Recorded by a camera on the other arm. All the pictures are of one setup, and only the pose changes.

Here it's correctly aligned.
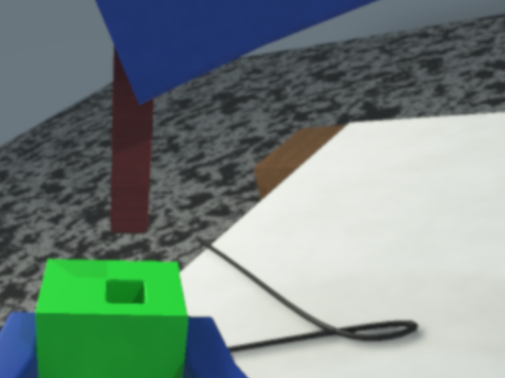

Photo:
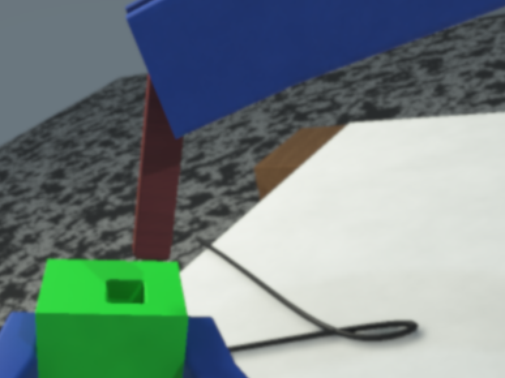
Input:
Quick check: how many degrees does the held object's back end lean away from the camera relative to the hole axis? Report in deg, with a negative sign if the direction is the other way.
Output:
10.3

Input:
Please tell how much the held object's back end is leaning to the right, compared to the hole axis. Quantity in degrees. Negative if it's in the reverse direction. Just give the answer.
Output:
2.7

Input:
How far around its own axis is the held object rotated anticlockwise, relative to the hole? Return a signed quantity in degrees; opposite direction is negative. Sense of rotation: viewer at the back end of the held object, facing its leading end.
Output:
-0.2

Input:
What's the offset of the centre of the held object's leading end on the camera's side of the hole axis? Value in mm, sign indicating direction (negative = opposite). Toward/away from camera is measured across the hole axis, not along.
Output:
0.8

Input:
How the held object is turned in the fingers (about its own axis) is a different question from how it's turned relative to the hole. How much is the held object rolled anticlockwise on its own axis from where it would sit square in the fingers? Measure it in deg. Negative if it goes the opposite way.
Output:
-0.3

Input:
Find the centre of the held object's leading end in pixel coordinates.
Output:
(150, 255)

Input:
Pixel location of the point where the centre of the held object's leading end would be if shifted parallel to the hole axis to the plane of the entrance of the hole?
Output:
(148, 293)
